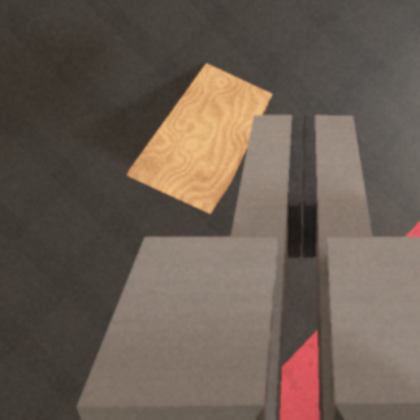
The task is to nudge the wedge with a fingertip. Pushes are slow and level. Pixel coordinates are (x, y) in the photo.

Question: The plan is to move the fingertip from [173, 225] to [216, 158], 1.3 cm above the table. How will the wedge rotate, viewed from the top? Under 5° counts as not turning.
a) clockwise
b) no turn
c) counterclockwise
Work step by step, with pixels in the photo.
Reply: In the photo, it goes mostly up.
The center of mass is at [205, 141].
The push's line passes right of the center of mass.
Pushing up, right of the center of mass, turns it counterclockwise.
Answer: c
